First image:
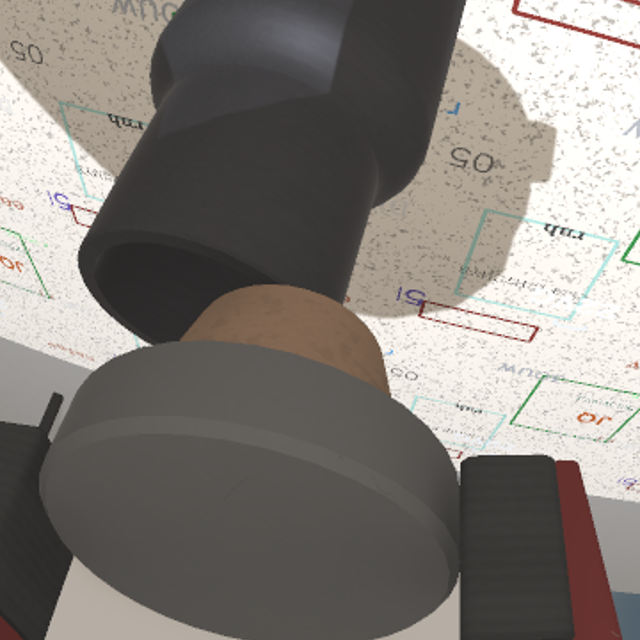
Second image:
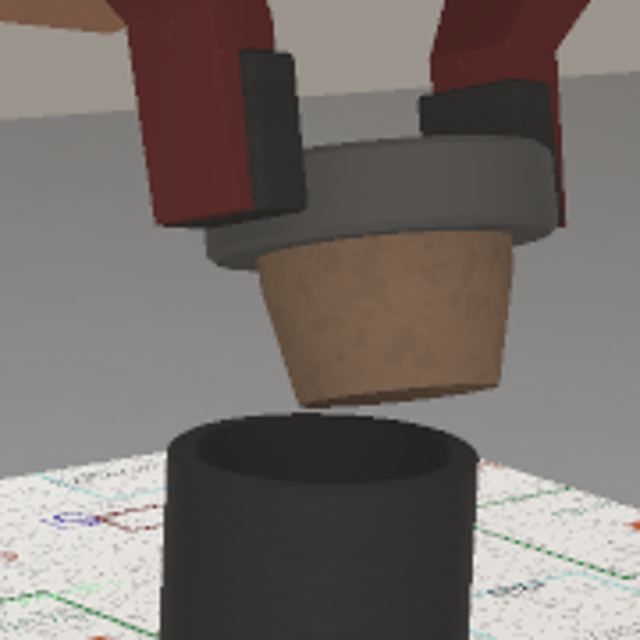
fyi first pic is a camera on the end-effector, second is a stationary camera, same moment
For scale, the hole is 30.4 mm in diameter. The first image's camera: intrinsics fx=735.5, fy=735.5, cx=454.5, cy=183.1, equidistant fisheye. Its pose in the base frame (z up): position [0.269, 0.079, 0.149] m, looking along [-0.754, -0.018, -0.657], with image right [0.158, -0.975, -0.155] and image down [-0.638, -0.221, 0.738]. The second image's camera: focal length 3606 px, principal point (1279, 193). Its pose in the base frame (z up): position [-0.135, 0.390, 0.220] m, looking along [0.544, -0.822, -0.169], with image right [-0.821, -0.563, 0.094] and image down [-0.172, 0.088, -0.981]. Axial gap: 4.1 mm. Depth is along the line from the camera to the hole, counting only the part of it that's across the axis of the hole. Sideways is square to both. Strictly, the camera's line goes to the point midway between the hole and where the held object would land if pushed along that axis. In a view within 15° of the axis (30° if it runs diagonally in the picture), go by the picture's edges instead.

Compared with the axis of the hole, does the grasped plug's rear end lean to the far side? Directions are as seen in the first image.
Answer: no
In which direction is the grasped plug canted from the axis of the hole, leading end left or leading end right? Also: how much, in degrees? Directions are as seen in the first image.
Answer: 1 degree left
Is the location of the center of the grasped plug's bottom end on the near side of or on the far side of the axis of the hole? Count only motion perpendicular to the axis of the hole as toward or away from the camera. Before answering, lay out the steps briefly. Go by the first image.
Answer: The first image: leading end at (287, 360), hole at (198, 314)
The second image: leading end at (399, 396), hole at (325, 449)
Let g be the gap along the axis, d the offset away from the first image's camera, and s the offset to the right in the first image
s ≈ 12.5 mm
In the first image it looks 1.0 mm out along the axis: 0.9 g + 0.43 d - 0.03 s = 1.0
In the second image it looks 6.8 mm out along the axis: 0.97 g - 0.22 d + 0.12 s = 6.8
Solving: g = 4.2 mm, d = -5.6 mm
So: near side
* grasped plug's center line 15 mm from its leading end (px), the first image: (264, 455)
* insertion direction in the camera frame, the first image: [0.16, -0.74, 0.66]
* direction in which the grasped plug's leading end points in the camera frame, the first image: [0.00, -0.51, 0.86]
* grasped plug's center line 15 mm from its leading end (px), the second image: (388, 273)
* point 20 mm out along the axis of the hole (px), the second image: (333, 284)
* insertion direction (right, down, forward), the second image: [-0.09, 0.98, 0.17]
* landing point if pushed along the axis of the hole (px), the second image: (398, 429)
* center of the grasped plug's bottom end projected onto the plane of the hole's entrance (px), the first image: (296, 331)
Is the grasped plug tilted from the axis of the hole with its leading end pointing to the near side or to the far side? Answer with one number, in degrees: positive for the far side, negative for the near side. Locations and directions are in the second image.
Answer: -18
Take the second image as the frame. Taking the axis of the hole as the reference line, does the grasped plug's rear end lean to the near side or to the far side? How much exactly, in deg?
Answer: 18 degrees to the far side
